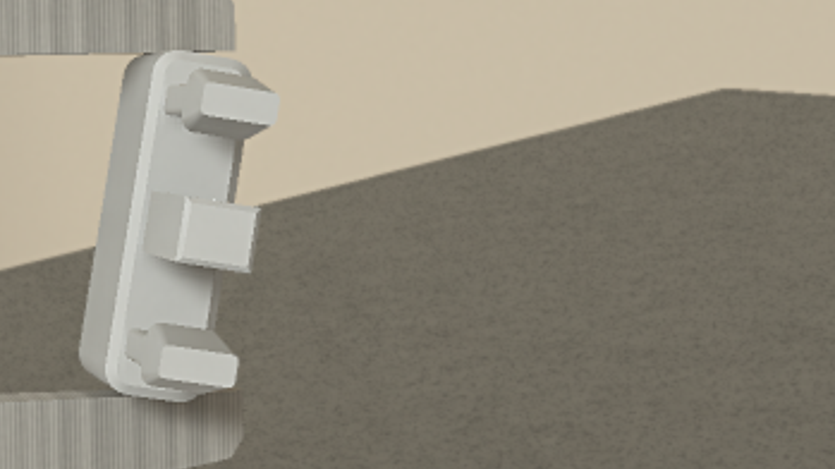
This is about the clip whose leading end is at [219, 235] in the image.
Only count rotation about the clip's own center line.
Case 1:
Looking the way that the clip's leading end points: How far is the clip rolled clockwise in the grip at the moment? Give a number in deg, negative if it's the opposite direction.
-10.4
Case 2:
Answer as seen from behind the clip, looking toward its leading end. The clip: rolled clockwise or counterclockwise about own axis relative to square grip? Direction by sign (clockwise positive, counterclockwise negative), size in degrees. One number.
-10.4
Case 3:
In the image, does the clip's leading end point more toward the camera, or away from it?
Toward
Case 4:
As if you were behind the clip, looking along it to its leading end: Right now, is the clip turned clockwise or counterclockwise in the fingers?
Counterclockwise
